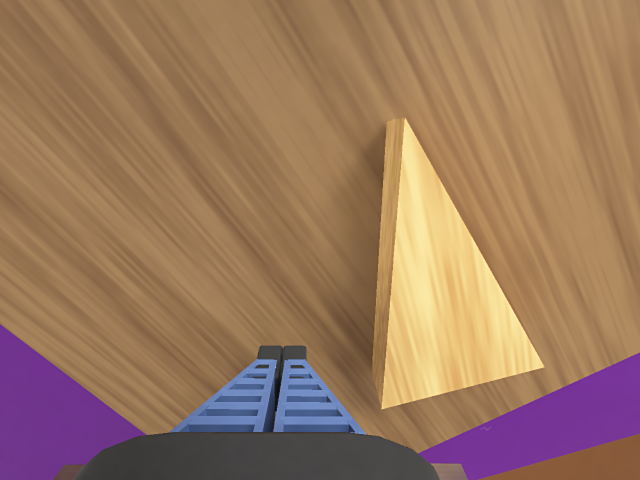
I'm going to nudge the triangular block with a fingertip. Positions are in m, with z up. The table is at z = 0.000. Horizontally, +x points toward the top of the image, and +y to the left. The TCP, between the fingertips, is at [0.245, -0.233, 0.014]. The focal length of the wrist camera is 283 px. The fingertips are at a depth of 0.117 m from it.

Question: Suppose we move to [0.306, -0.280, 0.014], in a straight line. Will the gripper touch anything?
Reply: Yes.
